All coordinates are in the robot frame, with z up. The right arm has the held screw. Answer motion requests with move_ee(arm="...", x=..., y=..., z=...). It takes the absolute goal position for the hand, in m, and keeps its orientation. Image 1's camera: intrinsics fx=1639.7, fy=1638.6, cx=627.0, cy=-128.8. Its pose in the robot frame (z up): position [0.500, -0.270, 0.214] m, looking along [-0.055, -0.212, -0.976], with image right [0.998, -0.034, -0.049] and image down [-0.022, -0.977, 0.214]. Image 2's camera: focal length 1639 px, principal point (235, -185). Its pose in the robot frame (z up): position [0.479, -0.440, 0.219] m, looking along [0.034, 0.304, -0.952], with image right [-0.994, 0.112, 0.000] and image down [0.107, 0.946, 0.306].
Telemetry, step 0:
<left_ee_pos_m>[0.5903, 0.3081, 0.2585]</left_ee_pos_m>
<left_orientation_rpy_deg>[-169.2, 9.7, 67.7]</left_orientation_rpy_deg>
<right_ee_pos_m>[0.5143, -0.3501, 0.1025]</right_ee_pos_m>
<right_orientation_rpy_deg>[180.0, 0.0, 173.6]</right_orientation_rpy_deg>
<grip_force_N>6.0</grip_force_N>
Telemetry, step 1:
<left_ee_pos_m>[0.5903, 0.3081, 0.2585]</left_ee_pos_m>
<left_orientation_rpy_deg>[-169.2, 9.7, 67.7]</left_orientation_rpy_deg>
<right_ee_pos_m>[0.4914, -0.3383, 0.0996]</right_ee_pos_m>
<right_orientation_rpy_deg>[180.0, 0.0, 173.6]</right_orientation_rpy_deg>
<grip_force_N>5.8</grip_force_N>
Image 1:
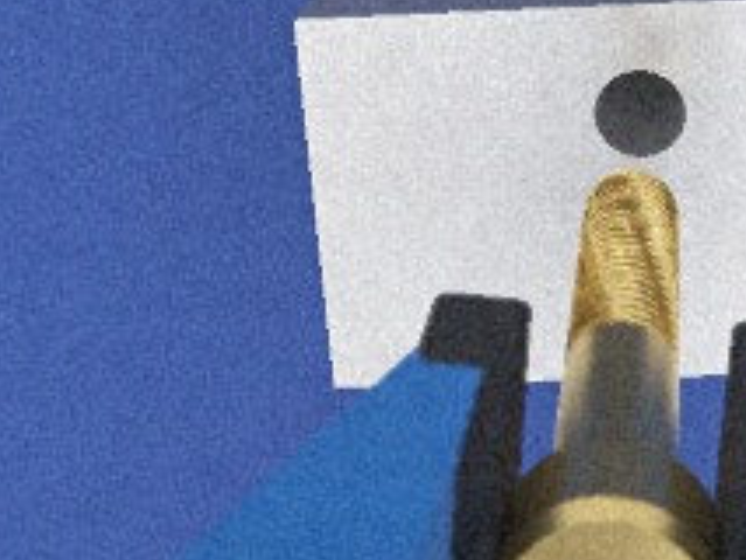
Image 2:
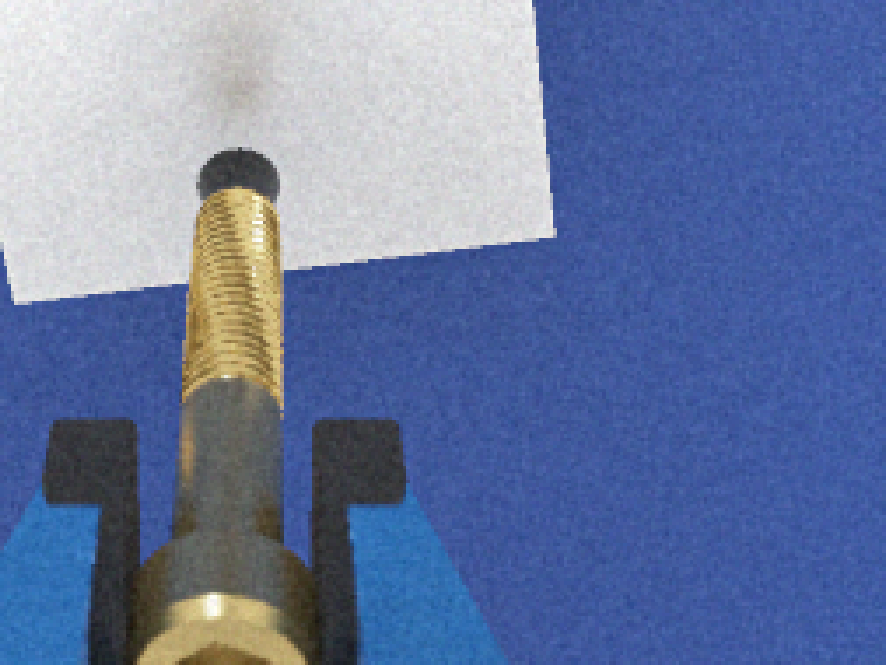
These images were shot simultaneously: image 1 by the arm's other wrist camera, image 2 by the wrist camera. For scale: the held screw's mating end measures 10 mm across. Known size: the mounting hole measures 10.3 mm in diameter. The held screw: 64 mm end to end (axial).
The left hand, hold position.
move_ee(arm="left", x=0.5903, y=0.3081, z=0.2585)
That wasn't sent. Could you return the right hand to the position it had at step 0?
move_ee(arm="right", x=0.5143, y=-0.3501, z=0.1025)
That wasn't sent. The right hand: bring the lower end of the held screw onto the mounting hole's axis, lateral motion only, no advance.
move_ee(arm="right", x=0.4917, y=-0.3338, z=0.0996)
